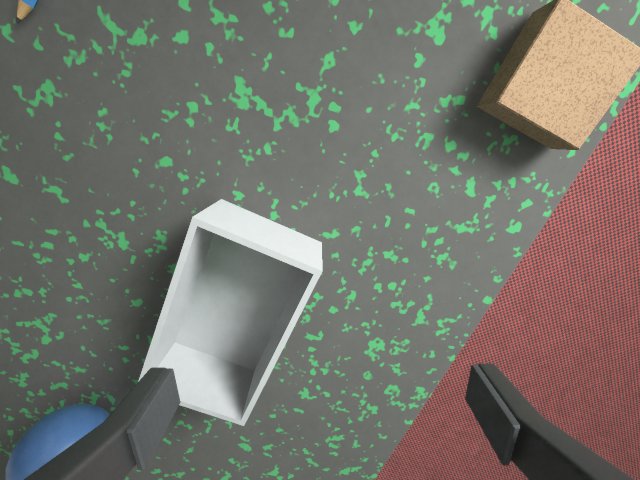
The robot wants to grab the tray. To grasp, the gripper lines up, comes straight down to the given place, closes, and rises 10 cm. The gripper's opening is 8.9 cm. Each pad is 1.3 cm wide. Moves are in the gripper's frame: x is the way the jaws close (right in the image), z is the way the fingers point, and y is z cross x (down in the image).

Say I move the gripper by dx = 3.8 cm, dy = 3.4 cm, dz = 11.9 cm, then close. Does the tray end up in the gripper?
No

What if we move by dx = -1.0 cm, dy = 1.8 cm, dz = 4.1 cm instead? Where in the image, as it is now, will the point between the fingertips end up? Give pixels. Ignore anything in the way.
[300, 343]

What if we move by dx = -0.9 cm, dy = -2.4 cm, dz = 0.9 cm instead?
[293, 299]
